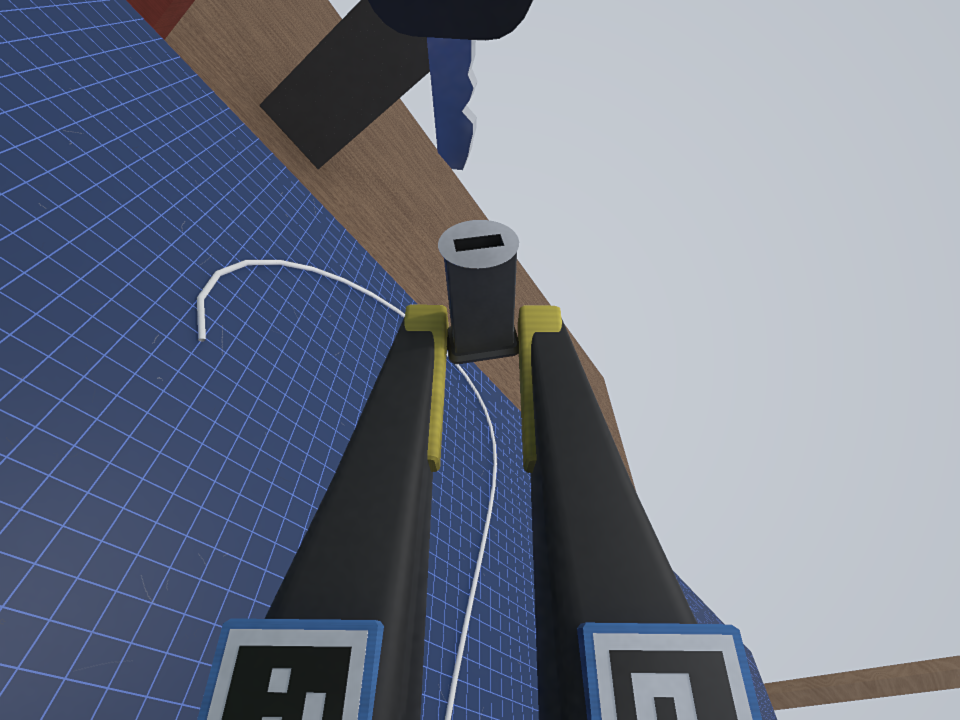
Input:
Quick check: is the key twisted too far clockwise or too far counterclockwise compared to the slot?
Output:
clockwise

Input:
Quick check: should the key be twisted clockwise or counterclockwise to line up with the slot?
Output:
counterclockwise

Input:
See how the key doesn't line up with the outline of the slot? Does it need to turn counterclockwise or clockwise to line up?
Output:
counterclockwise

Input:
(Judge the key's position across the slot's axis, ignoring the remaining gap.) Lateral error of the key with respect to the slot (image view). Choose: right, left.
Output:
Left

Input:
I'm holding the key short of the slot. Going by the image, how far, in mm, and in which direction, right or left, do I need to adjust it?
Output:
2.7 mm, right

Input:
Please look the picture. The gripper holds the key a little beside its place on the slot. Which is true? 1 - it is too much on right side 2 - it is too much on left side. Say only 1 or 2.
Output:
2

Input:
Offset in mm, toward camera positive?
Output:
-22.3 mm

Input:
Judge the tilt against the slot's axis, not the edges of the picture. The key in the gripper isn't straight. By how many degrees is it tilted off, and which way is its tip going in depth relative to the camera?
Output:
2°, tip away from the camera

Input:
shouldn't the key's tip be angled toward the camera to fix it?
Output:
yes

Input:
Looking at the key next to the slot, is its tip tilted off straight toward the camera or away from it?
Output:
Its tip is tilted off away from the camera.
